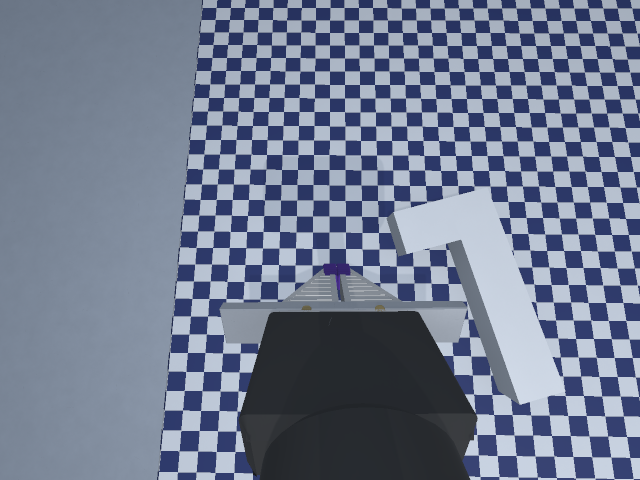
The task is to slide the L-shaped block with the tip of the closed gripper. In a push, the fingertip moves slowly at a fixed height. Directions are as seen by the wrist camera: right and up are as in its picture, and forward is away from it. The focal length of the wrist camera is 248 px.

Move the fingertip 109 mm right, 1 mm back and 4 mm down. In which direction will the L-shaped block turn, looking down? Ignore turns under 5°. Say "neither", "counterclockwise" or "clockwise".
neither

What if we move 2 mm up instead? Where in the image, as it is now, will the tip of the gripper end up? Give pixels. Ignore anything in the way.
[336, 267]

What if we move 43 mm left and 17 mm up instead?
[272, 244]
